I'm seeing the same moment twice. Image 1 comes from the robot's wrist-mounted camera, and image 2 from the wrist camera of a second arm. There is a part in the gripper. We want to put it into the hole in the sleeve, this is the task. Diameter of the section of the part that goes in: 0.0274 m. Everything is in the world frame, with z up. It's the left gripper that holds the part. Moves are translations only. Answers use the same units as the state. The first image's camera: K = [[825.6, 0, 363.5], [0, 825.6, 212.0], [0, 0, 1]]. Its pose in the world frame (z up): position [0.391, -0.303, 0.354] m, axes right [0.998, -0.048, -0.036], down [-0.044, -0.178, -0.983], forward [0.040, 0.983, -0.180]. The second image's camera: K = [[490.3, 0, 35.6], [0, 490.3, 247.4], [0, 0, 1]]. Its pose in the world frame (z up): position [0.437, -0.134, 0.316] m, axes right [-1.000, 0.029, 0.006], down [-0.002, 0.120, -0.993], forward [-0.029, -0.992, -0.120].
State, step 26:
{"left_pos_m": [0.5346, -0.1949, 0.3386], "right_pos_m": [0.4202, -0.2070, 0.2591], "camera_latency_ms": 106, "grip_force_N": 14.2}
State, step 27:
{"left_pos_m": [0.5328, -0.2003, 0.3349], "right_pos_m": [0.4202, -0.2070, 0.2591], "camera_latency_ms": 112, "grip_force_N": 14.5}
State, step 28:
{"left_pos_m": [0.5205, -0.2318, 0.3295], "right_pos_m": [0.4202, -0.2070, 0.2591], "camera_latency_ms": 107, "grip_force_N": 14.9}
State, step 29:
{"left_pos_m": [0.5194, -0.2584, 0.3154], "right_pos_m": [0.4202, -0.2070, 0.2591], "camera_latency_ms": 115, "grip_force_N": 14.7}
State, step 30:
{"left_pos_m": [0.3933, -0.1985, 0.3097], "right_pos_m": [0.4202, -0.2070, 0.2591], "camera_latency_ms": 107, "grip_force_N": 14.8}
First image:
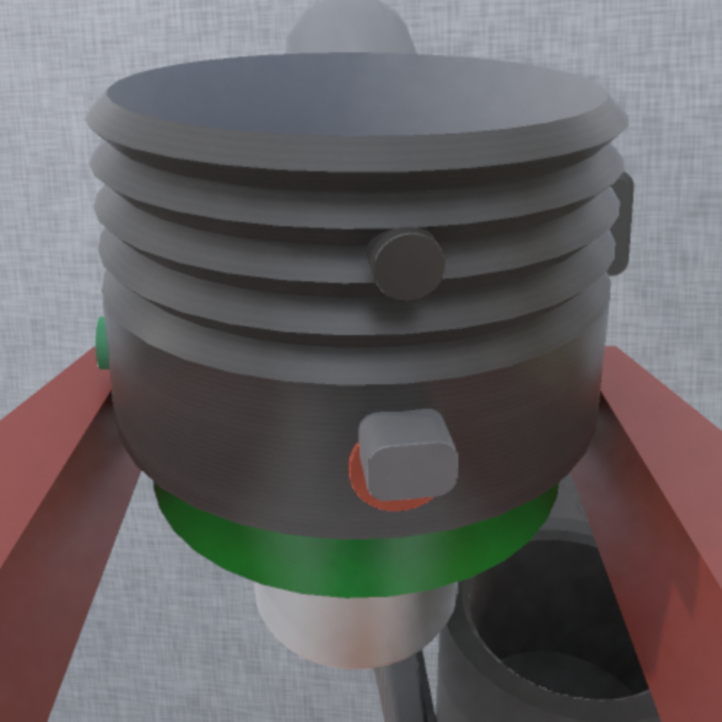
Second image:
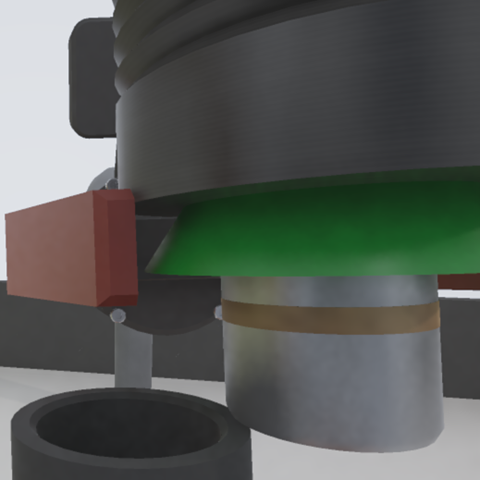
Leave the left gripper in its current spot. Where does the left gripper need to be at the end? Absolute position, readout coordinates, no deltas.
[0.3933, -0.1985, 0.3097]
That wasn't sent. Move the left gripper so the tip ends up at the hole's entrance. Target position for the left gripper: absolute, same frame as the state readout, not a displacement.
[0.4223, -0.2021, 0.3080]
